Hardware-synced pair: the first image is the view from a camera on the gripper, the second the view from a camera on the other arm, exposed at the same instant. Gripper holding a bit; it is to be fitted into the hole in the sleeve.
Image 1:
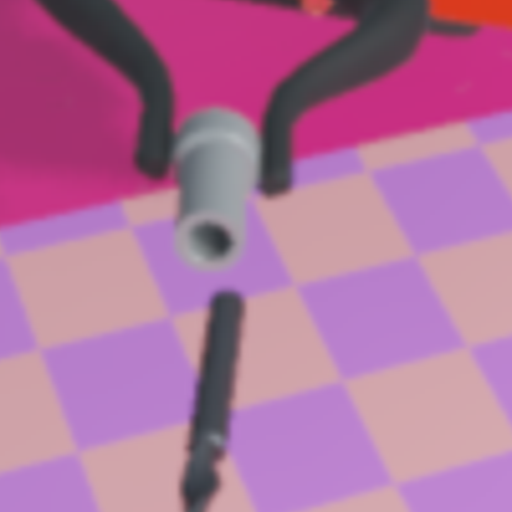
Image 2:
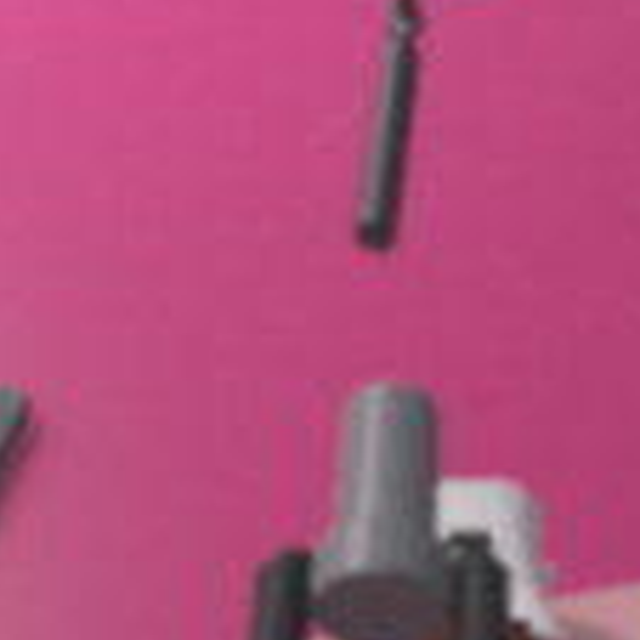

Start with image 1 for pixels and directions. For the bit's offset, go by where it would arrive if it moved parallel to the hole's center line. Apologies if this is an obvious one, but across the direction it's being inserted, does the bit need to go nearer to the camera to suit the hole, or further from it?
further

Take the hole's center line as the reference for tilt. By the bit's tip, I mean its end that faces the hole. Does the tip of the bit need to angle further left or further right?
Further left

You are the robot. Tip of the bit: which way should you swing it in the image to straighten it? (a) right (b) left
b
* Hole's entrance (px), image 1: (208, 242)
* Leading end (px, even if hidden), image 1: (227, 302)
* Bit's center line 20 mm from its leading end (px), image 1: (213, 400)
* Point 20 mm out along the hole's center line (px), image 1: (201, 336)
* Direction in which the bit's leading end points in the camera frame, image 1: [0.02, -0.67, 0.74]
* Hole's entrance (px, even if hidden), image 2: (394, 417)
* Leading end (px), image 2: (375, 240)
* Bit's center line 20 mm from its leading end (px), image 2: (394, 109)
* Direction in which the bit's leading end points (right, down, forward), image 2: [-0.05, 0.81, -0.58]
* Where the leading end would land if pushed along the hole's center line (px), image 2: (363, 378)
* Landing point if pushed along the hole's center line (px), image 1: (233, 211)
